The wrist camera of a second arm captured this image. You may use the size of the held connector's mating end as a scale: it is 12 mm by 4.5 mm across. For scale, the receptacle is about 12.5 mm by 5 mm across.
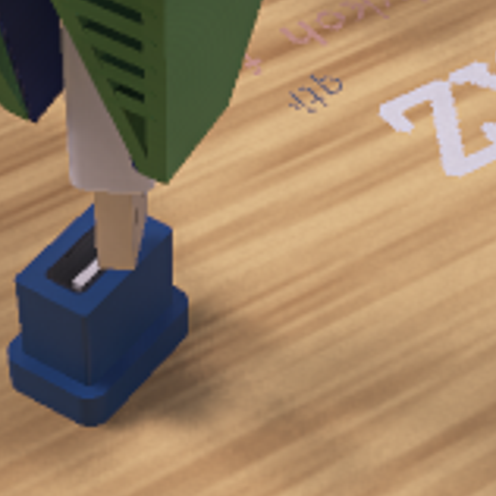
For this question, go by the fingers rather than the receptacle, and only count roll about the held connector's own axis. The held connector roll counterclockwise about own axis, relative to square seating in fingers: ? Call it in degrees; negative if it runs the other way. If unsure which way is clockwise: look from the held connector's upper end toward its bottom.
28
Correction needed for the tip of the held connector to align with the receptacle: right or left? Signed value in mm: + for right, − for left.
-4
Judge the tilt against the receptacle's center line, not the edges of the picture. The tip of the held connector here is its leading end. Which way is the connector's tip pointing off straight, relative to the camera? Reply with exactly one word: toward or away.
toward
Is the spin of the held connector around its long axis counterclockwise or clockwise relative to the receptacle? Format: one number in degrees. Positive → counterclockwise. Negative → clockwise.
28
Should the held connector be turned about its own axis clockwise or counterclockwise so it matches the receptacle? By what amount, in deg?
clockwise, 28°
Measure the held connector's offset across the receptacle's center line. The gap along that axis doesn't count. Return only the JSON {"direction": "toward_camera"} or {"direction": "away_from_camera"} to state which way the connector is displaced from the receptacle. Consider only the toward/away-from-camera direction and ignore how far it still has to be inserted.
{"direction": "toward_camera"}
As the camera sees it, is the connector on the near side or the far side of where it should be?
the near side
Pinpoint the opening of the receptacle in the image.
(94, 253)
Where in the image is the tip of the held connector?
(123, 239)
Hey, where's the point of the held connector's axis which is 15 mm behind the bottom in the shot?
(119, 137)
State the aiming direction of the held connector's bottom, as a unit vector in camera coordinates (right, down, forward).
[0.00, 0.72, 0.69]
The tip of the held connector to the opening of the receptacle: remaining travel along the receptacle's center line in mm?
5 mm
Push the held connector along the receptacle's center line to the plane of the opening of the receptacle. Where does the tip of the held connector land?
(124, 268)
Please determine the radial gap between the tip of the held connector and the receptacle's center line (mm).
5 mm
